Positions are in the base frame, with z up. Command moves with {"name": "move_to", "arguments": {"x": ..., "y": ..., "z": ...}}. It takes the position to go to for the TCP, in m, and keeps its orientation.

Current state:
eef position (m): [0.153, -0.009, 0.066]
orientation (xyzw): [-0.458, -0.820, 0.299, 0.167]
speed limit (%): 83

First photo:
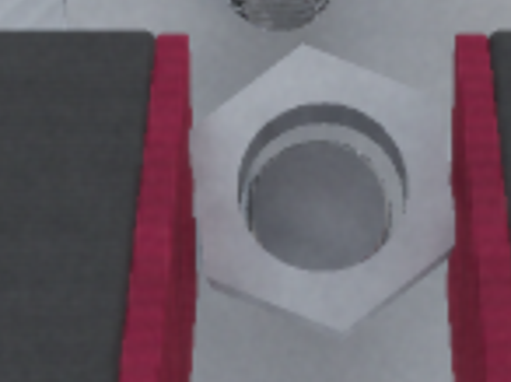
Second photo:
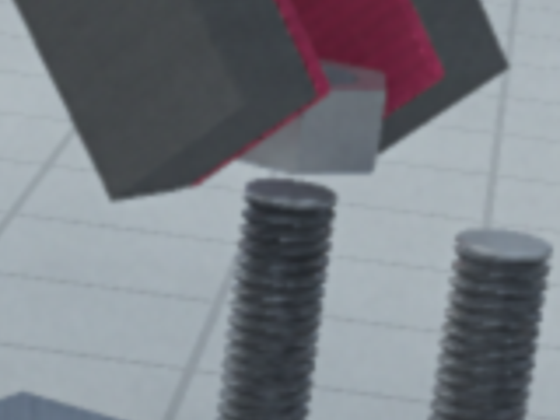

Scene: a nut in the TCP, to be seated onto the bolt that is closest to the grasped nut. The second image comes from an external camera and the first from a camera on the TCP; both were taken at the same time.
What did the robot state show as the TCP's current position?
[0.153, -0.009, 0.066]
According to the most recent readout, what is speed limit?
83%
